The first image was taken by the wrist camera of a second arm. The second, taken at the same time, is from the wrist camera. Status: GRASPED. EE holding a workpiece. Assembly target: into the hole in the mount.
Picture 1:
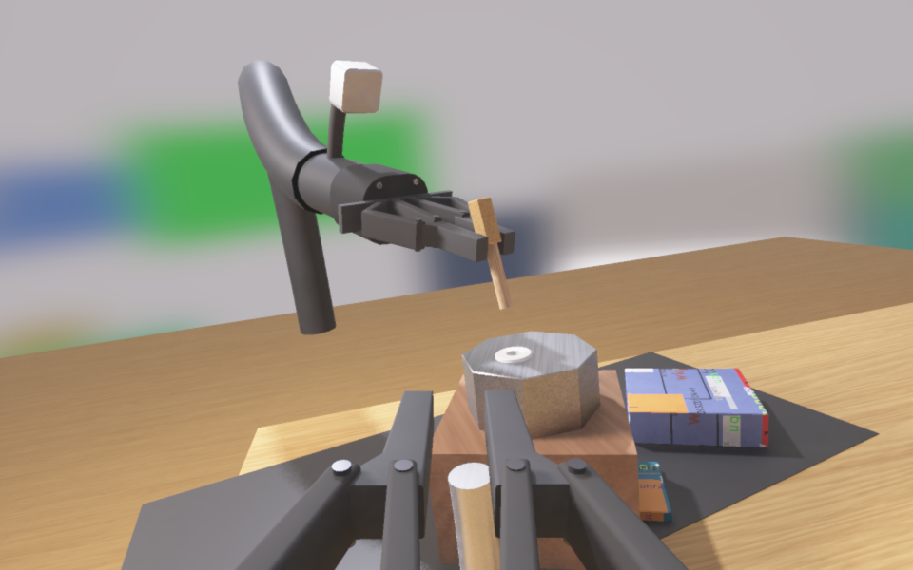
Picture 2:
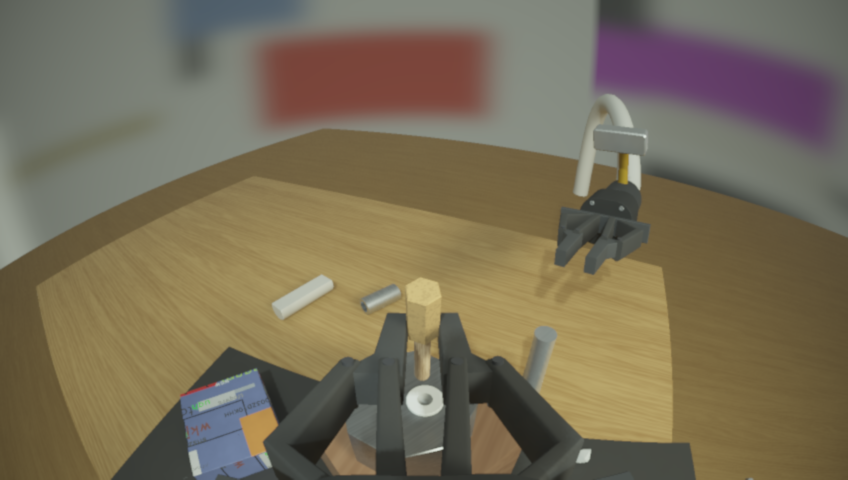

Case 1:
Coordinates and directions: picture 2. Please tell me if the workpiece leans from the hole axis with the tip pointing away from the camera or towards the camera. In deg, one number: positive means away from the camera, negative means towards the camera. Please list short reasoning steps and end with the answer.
Tip at (422, 374)
50 mm back along its center line: (422, 322)
If it were straight, that would be at (421, 307)
The difference has a component of 13.6 px towards the camera
At about 1.37 px/mm, that's 13.6 / 1.37 = 9.9 mm
Its top leans asin(9.9 / 50) = 11° that way, so its tip points away from the camera
Answer: 11
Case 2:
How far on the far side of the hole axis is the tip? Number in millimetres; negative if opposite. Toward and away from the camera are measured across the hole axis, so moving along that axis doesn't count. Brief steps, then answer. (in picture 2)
Picture 2: tip at (422, 374), hole at (424, 399)
Picture 1: tip at (506, 307), hole at (513, 353)
Let g be the gap along the axis, d the offset away from picture 2's camera, and s the offset to the right in picture 2
s ≈ -1.7 mm
In picture 2 it looks 14.6 mm out along the axis: 0.59 g + 0.81 d = 14.6
In picture 1 it looks 29.9 mm out along the axis: 0.94 g - 0.24 d - 0.24 s = 29.9
Solving: g = 30.3 mm, d = -4.1 mm
Answer: -4.1
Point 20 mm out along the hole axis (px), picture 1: (510, 324)
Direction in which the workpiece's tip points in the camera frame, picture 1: [0.25, 0.97, 0.06]
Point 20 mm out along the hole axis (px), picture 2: (424, 379)
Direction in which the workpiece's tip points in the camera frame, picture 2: [-0.01, 0.77, 0.64]
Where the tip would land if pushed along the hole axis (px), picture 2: (422, 404)
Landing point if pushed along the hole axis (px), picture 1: (510, 351)
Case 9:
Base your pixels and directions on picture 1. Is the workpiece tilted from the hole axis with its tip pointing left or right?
Right
